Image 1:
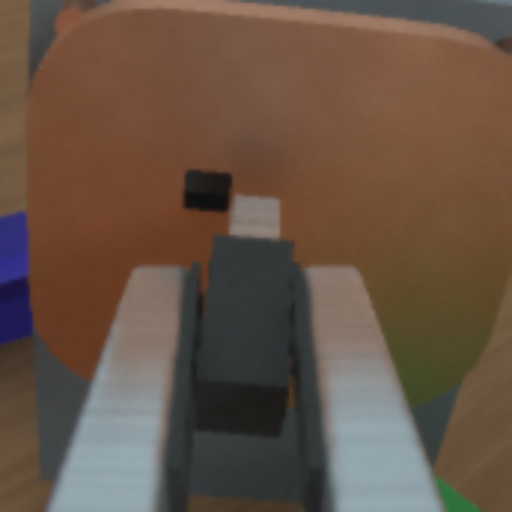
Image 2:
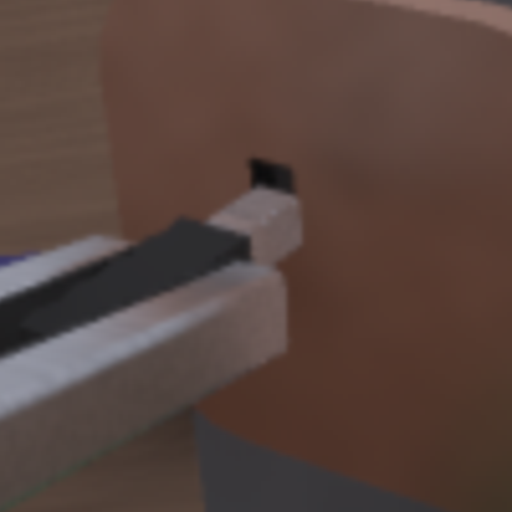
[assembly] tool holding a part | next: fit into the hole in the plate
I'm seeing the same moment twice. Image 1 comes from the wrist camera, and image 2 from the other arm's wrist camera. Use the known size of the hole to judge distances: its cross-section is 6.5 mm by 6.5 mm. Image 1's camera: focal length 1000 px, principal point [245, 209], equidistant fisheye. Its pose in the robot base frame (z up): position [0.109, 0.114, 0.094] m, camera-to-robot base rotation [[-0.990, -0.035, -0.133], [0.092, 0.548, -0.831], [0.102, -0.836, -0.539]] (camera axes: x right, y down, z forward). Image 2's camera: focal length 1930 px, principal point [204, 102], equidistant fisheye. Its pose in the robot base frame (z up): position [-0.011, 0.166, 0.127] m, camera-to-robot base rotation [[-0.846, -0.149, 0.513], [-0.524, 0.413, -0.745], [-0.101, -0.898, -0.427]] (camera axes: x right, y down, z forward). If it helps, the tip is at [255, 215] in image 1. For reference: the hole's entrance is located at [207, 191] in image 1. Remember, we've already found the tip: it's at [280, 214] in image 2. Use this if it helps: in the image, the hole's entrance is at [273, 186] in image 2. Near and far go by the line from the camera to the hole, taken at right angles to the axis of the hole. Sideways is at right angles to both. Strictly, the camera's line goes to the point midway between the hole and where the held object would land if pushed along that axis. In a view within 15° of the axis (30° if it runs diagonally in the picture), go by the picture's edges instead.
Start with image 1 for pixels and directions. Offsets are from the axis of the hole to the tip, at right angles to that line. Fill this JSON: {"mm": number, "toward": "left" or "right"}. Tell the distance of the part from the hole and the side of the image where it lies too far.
{"mm": 6.6, "toward": "right"}
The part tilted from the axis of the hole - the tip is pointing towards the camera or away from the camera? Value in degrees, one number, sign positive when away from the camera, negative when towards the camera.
0
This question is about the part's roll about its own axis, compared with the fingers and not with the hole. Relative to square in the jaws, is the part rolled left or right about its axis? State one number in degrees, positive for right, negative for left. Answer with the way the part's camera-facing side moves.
+4
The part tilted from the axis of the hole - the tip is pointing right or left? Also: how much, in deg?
2° right
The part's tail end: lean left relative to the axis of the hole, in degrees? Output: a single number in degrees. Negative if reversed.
+2
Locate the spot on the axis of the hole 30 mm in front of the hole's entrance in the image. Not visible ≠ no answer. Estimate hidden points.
[196, 330]
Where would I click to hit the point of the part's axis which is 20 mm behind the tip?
[247, 310]
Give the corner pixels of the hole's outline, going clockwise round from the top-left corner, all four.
[185, 169], [233, 173], [228, 213], [182, 209]
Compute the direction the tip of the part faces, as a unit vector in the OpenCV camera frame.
[0.05, -0.54, 0.84]
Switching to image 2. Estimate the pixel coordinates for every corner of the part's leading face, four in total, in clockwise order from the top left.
[256, 184], [299, 196], [304, 245], [262, 232]
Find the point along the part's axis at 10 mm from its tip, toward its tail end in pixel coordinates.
[224, 253]
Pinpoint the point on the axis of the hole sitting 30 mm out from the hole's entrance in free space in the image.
[109, 305]
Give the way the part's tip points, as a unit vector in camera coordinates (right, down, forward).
[0.64, -0.39, 0.66]
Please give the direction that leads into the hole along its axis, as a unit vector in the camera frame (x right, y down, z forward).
[0.61, -0.40, 0.69]
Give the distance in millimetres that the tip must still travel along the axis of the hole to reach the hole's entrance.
7.3 mm
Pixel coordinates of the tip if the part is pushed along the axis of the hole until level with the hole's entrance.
[317, 187]
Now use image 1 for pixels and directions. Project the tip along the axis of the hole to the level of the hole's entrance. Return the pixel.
[255, 186]
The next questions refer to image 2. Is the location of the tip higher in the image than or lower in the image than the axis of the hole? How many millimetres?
3.2 mm lower
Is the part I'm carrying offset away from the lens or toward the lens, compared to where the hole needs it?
It's offset toward the lens.
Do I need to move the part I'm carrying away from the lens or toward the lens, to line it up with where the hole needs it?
I need to move it away from the lens.
